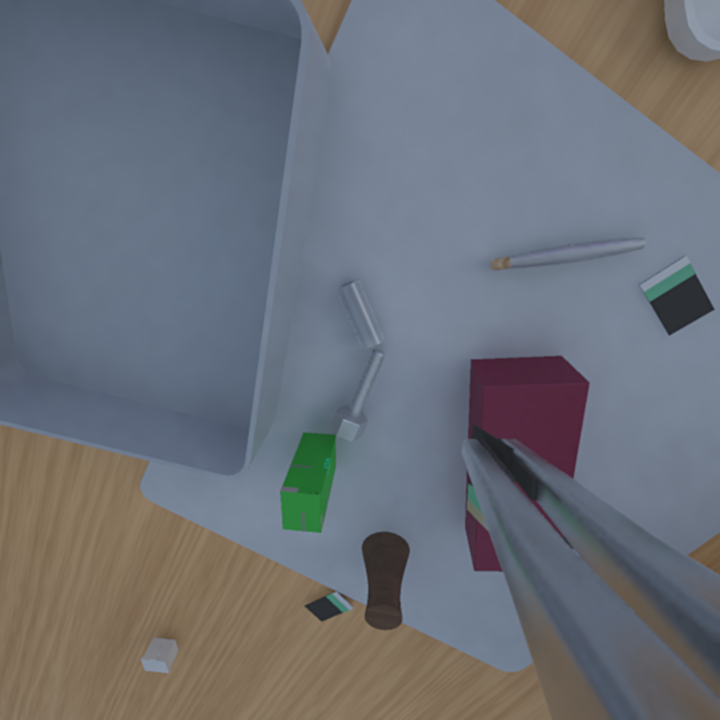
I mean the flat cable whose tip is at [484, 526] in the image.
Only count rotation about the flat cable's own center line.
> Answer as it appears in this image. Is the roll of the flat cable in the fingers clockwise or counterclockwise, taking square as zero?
counterclockwise
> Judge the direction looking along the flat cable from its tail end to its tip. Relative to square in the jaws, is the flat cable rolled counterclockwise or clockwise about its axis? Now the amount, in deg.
counterclockwise, 16°
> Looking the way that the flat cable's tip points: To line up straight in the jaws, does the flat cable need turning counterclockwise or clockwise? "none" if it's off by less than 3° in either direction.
clockwise
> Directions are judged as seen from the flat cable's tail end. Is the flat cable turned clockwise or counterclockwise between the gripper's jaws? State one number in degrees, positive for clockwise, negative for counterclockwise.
-16
